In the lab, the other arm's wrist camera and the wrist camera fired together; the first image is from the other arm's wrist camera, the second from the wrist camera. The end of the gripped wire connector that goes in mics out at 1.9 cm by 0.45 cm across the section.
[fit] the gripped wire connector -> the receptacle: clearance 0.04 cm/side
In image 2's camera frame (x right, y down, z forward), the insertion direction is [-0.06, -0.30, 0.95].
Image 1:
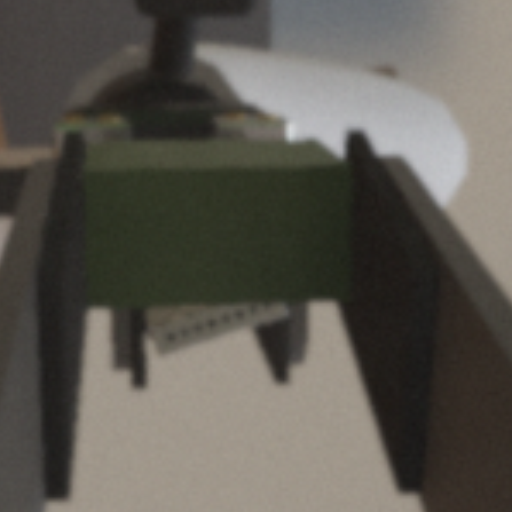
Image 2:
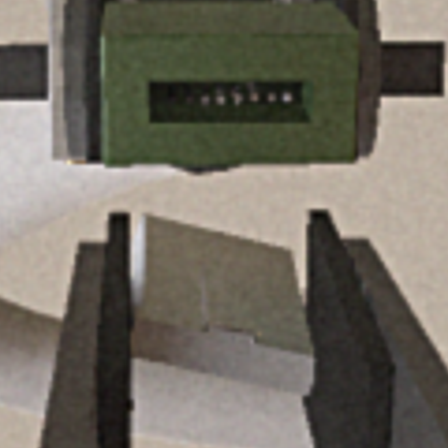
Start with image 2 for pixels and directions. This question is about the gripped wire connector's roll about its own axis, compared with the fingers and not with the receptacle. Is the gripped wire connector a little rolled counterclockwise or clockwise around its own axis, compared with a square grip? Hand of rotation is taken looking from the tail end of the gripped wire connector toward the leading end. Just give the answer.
Clockwise
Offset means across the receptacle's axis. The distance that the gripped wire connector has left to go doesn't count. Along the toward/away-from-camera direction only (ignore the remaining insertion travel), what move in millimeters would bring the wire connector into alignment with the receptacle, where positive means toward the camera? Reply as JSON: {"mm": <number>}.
{"mm": 16.8}
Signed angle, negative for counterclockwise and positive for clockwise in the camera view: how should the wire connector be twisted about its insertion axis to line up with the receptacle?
-16°
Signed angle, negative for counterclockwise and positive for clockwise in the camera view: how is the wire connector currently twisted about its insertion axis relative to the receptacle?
16°
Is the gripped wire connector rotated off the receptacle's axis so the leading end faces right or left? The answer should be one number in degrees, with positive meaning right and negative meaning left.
2
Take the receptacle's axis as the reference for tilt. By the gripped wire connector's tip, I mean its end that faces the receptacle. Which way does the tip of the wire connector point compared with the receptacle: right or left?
Right
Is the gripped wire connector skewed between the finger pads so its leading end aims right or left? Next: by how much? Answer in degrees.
0 deg
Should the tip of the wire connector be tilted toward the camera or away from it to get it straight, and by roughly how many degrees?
Away from the camera, 10°
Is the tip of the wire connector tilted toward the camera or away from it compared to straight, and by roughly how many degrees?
Toward the camera, 10°
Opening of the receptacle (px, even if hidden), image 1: (203, 199)
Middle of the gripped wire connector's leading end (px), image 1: (219, 321)
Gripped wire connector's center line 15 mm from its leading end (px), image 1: (210, 309)
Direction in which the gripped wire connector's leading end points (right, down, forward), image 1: [0.08, -0.04, -1.00]
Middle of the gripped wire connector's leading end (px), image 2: (212, 245)
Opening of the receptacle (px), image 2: (231, 101)
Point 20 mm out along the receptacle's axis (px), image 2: (243, 146)
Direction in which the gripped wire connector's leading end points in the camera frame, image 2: [-0.06, -0.46, 0.89]
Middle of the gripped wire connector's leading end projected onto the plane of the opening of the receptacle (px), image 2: (211, 240)
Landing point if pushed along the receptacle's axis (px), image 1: (220, 324)
